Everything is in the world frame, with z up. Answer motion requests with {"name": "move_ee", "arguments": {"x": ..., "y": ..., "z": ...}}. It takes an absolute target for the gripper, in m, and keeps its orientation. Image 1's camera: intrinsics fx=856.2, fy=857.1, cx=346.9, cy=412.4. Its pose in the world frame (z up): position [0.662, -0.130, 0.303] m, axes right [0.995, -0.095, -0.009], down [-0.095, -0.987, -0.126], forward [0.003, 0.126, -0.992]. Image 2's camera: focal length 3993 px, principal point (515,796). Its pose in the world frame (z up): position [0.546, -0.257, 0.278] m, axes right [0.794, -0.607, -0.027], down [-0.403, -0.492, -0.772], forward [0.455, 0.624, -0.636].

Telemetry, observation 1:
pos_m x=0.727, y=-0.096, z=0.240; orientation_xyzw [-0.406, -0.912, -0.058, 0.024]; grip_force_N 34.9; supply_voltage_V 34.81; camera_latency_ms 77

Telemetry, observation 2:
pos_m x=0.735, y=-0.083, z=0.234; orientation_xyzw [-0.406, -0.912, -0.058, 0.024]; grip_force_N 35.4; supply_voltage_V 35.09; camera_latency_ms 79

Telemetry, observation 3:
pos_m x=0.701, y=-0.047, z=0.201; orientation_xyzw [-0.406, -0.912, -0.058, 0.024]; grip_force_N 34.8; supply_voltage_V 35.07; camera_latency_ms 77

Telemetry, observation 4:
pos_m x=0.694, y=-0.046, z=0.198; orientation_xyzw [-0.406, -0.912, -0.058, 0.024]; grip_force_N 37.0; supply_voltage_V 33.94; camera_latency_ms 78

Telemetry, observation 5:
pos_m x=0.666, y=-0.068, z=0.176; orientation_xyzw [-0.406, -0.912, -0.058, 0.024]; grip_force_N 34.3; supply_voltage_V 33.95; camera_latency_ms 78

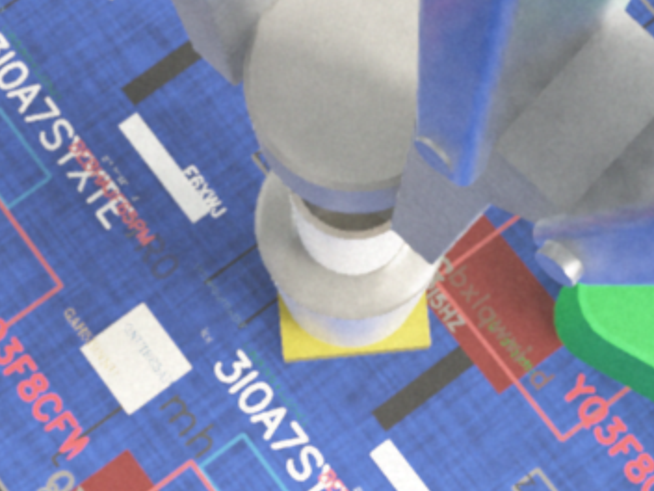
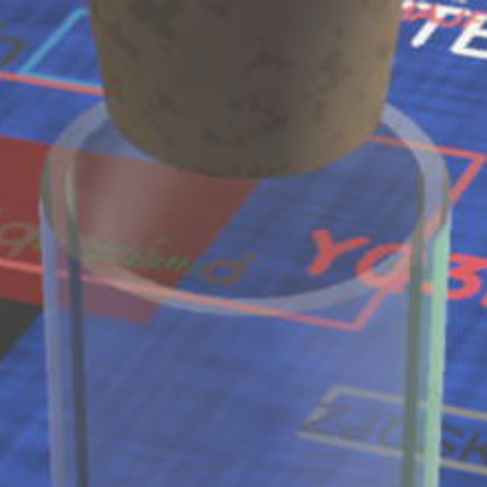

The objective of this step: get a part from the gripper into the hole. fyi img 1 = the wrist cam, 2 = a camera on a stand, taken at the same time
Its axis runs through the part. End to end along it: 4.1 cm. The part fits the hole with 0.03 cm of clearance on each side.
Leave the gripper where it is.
{"name": "move_ee", "arguments": {"x": 0.666, "y": -0.068, "z": 0.176}}
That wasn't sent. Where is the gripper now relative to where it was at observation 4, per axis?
x=-0.028, y=-0.022, z=-0.022
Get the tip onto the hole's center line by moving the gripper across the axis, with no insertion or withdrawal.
{"name": "move_ee", "arguments": {"x": 0.666, "y": -0.068, "z": 0.176}}
